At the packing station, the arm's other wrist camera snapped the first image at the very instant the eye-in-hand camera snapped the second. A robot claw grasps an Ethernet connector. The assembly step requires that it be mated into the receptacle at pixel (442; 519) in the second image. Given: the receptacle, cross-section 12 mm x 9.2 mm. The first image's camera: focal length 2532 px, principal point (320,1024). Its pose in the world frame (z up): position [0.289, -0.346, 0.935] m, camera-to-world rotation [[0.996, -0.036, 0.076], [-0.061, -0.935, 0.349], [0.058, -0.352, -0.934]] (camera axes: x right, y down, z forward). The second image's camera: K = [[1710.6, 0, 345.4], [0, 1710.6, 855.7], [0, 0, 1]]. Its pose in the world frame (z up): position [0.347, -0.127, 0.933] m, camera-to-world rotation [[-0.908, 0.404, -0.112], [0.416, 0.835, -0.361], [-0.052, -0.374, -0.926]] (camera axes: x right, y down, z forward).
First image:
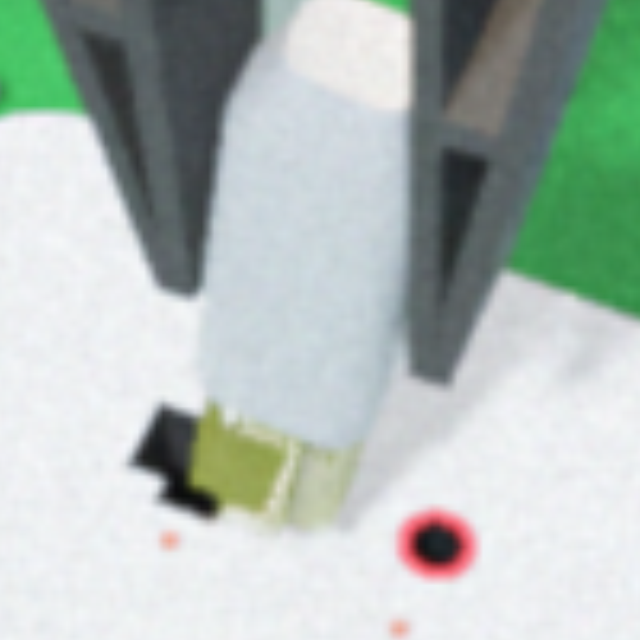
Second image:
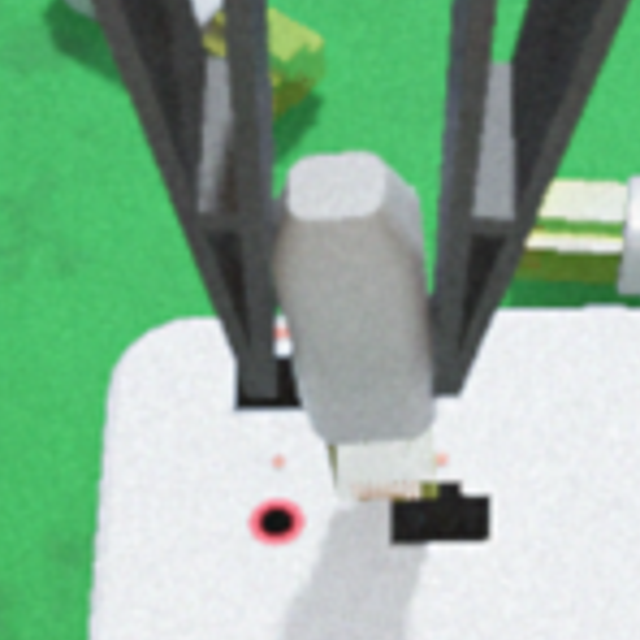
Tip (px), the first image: (273,480)
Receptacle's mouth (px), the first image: (210,458)
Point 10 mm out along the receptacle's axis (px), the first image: (212,386)
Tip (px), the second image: (386,476)
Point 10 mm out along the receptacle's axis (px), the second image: (442,470)
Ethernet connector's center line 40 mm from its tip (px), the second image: (346,246)
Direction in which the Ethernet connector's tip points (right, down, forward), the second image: [0.12, 0.35, 0.93]
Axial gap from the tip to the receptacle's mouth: 5.0 mm
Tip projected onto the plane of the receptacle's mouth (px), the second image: (388,500)
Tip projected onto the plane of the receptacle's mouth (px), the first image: (271,514)

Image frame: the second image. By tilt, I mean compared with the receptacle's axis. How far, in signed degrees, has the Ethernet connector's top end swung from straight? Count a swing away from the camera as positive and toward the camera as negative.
-2°

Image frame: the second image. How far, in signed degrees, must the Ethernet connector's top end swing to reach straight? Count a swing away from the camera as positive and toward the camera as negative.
+2°

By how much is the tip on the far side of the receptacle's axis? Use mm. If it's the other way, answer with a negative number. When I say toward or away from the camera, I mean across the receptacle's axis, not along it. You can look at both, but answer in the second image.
3.0

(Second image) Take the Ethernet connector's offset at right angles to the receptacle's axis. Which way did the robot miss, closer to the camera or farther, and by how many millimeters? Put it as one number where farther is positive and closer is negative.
+3.0 mm

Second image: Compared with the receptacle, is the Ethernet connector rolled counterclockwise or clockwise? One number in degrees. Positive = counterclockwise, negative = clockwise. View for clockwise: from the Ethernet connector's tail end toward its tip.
0

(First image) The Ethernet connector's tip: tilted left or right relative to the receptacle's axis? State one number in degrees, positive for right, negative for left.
-4

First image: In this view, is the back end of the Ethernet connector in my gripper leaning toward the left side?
No
